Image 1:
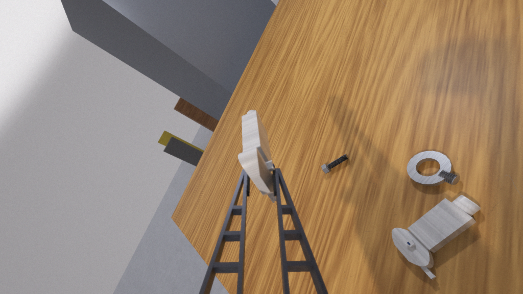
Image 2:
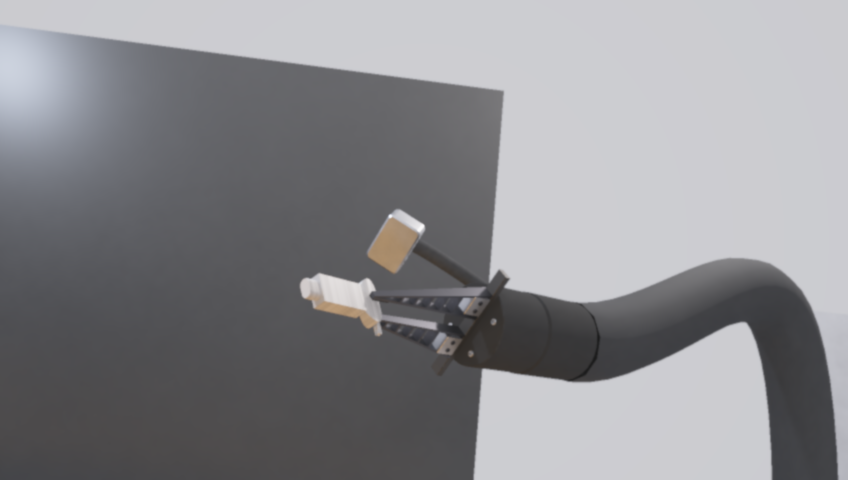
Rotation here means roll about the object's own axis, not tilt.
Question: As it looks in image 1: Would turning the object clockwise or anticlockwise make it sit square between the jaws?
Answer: clockwise

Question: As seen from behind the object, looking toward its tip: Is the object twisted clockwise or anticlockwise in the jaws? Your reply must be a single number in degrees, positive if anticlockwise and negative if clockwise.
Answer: 22

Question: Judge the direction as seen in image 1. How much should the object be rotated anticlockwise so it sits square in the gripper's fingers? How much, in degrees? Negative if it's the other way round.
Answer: -22

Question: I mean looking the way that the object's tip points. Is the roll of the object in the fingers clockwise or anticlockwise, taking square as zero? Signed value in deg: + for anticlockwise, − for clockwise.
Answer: 22
